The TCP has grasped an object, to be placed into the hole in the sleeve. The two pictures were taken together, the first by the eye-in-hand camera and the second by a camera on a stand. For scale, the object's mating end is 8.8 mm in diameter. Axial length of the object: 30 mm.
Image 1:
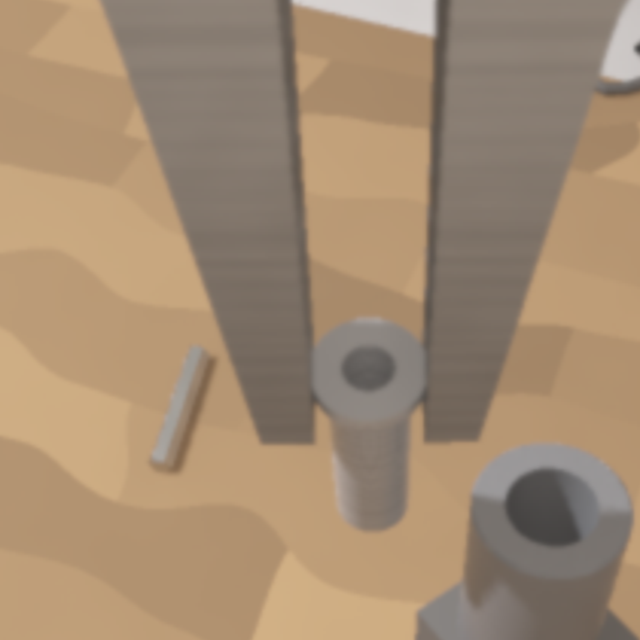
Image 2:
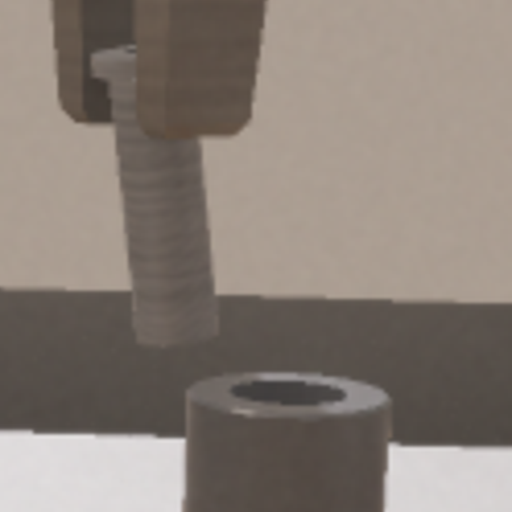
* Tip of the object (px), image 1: [372, 498]
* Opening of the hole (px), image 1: [552, 506]
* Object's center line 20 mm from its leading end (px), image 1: [370, 418]
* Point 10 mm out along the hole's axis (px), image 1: [561, 458]
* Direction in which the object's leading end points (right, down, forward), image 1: [0.02, 0.48, 0.88]
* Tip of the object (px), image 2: [177, 336]
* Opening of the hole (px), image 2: [288, 392]
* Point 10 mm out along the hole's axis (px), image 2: [293, 291]
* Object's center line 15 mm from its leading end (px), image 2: [163, 196]
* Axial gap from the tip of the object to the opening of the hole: 1.8 mm
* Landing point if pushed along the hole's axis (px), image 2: [177, 352]
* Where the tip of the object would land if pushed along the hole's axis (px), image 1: [372, 506]

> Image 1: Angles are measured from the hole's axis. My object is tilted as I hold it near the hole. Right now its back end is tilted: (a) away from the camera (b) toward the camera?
b

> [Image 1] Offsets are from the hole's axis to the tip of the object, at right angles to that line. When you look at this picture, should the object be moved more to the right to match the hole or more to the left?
right

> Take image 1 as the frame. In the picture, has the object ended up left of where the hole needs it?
Yes
